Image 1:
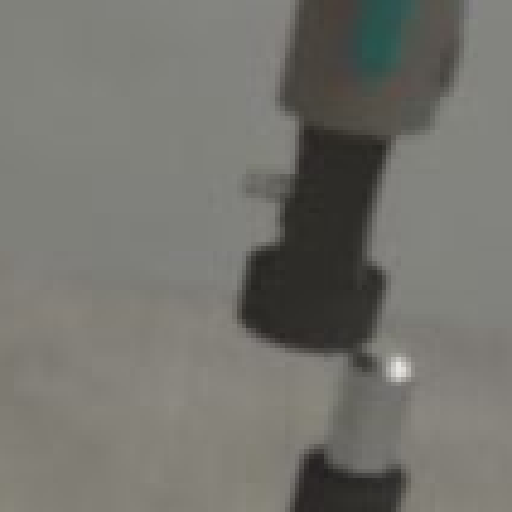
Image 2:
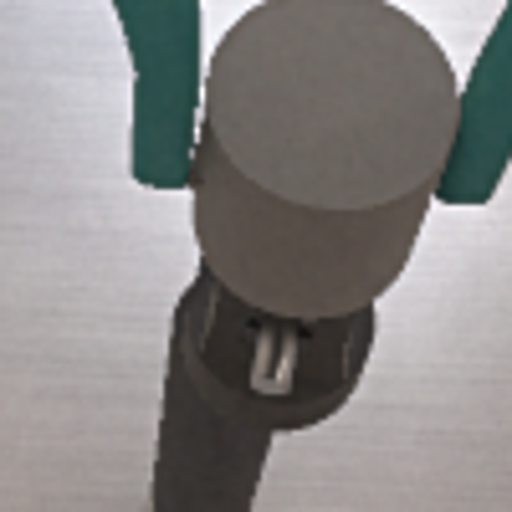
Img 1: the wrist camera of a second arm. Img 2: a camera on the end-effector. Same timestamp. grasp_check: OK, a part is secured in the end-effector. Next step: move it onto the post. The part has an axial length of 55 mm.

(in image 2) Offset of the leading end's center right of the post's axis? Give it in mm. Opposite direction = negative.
4.9
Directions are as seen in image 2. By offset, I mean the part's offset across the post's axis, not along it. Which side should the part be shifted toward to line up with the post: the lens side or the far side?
the far side
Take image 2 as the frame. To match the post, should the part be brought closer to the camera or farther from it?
Farther
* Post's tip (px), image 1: (385, 349)
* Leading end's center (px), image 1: (304, 324)
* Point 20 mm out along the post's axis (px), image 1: (418, 225)
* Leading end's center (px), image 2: (273, 347)
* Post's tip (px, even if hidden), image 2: (253, 255)
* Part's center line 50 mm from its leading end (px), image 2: (326, 123)
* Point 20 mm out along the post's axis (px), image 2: (270, 174)
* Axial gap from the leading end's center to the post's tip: 3.2 mm
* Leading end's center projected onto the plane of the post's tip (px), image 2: (270, 358)
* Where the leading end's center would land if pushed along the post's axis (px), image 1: (299, 343)
